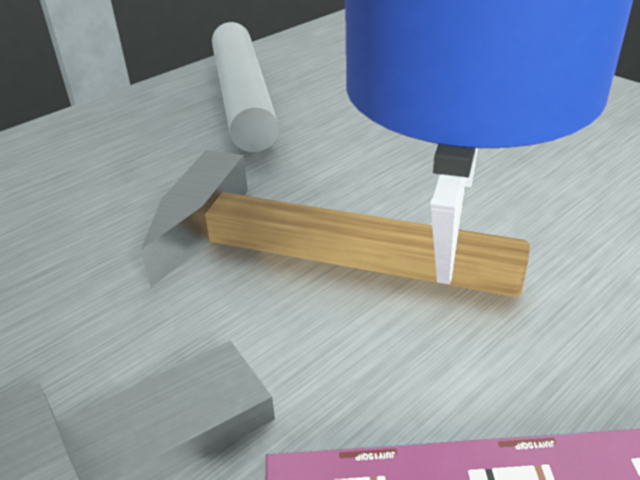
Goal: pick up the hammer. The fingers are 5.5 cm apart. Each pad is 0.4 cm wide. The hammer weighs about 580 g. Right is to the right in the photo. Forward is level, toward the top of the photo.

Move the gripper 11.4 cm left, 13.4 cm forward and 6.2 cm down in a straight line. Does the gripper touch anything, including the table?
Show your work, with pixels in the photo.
Path of the gripper's tip: (456, 227) to (213, 181)
Height above the table: 10.5 cm to 4.3 cm
Nothing is in the way.
Answer: No
